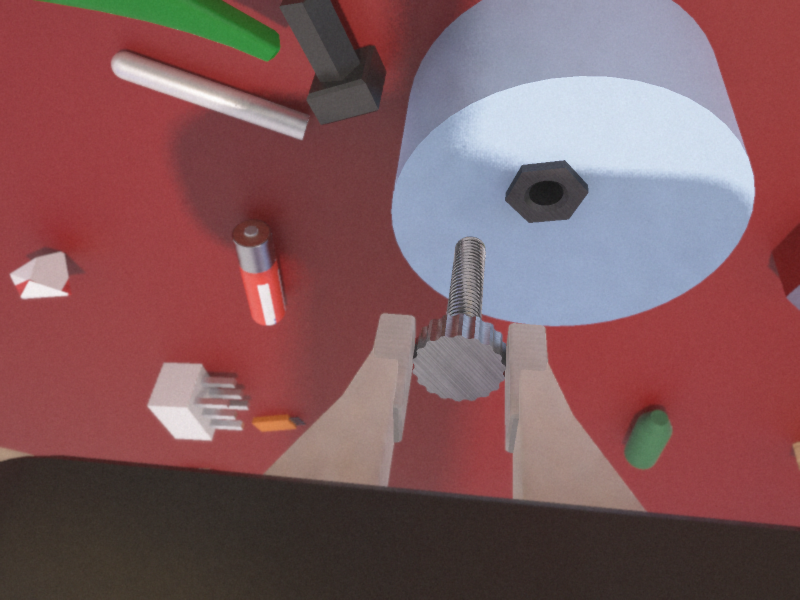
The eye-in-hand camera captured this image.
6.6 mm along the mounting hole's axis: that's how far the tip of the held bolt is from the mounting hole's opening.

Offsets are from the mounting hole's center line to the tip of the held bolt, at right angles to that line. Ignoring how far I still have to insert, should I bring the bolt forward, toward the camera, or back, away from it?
I should bring it forward.
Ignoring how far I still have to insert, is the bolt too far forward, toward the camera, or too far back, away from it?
It's too far back.
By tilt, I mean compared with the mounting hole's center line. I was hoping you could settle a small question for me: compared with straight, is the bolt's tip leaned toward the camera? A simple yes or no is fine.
No
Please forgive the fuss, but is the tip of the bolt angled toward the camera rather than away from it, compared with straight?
No
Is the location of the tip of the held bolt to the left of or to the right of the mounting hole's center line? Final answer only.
left
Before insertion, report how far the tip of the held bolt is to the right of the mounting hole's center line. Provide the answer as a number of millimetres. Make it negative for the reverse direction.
-18.4
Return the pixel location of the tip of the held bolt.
[470, 248]
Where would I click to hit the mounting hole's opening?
[546, 196]
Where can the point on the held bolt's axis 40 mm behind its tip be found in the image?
[459, 360]
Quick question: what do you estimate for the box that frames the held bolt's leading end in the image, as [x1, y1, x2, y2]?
[455, 235, 485, 260]
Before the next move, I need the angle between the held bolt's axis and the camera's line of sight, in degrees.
36°
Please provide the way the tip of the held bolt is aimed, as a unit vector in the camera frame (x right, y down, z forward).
[0.13, -0.63, 0.77]
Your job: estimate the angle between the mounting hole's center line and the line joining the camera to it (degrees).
44°
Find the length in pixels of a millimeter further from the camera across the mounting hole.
3.0
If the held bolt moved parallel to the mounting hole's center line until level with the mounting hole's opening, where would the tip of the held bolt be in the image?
[471, 229]
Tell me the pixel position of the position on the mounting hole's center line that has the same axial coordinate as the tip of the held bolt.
[547, 216]
